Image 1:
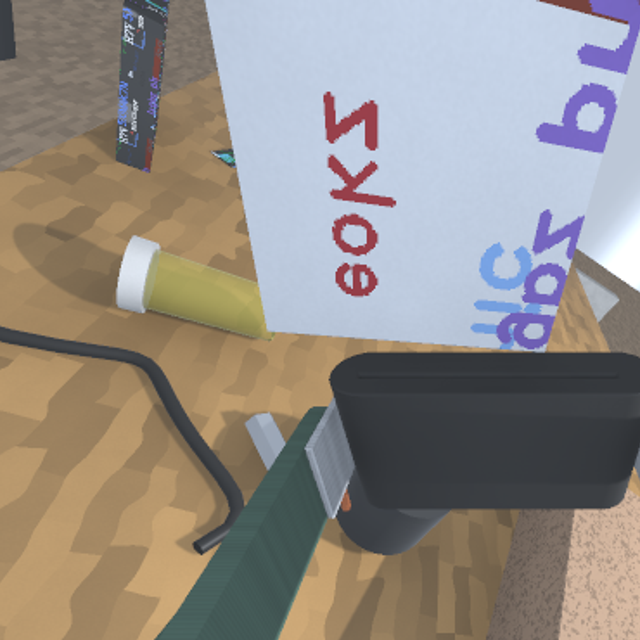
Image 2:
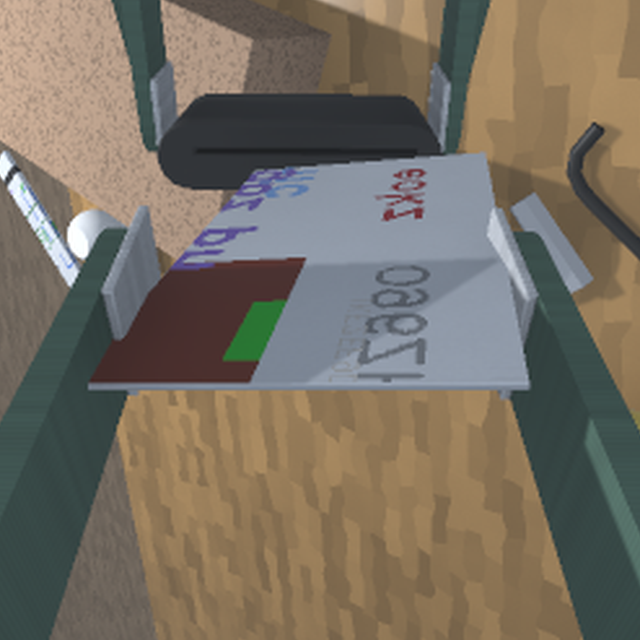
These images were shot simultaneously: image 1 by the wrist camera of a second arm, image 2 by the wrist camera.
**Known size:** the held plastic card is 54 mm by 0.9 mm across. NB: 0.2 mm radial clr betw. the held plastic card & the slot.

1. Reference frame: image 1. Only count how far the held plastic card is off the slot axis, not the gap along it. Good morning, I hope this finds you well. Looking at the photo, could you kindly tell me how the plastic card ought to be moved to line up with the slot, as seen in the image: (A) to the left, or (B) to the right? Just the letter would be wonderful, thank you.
B

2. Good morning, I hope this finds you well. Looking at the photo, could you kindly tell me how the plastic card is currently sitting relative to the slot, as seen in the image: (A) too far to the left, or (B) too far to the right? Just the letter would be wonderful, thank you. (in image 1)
A

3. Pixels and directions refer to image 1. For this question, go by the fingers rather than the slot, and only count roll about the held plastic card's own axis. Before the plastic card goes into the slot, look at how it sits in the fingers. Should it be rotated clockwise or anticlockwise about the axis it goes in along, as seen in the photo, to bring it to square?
It should be rotated clockwise.

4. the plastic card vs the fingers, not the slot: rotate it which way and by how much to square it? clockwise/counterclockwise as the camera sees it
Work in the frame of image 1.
clockwise, 8°

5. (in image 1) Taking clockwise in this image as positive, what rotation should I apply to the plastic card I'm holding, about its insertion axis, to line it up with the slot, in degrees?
+8°

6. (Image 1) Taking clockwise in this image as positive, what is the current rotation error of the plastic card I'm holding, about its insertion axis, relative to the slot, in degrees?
-8°

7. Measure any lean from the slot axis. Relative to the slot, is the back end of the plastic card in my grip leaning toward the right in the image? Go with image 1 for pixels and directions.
Yes

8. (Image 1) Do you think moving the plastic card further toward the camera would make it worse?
No

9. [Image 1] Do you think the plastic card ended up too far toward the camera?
No

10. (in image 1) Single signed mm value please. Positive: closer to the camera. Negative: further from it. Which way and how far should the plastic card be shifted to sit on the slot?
2.0
